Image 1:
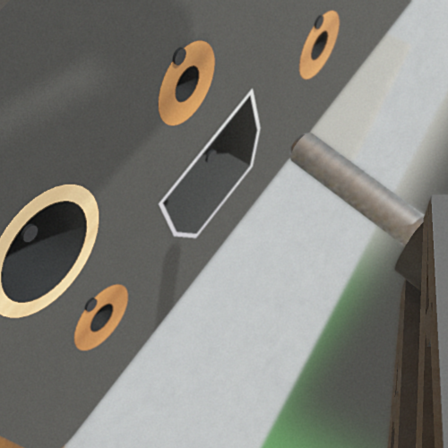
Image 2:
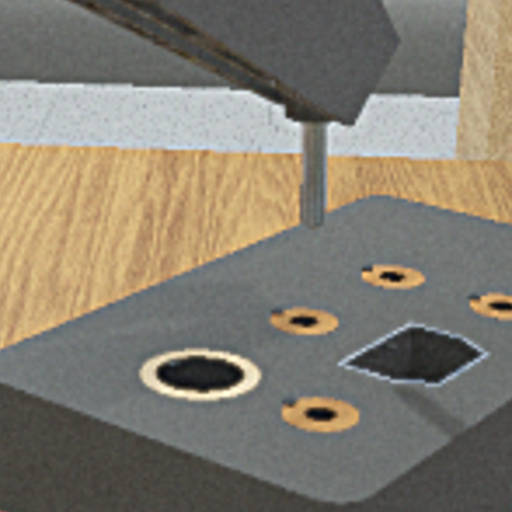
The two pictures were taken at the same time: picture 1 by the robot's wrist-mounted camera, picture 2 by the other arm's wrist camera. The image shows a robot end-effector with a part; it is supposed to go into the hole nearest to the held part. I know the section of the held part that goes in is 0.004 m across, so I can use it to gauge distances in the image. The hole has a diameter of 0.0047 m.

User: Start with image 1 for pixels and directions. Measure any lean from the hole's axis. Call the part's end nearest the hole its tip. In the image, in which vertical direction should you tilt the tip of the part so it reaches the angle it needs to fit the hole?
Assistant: Down
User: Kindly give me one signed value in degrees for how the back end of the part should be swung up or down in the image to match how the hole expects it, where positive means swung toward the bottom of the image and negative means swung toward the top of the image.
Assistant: -7°
